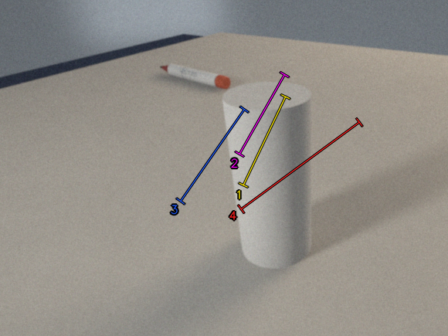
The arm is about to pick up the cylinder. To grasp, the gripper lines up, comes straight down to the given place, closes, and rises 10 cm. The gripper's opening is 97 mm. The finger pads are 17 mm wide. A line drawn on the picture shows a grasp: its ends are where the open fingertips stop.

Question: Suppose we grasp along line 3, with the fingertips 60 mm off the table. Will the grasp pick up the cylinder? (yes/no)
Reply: no
